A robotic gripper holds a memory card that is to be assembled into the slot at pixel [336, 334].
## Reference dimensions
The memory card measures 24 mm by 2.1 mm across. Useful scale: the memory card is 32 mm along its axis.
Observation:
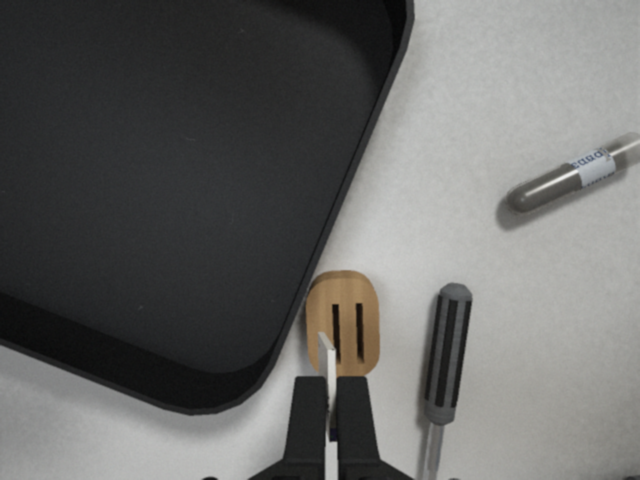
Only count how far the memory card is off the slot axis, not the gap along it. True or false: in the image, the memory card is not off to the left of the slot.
False

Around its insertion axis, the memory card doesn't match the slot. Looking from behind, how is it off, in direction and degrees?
Clockwise by 2°

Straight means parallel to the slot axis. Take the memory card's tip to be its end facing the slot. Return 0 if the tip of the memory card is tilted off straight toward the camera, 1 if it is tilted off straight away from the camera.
1

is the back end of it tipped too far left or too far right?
right

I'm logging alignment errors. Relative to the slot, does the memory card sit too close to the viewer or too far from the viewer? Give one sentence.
It sits too far from the viewer.

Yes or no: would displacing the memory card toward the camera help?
Yes

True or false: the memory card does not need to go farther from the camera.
True
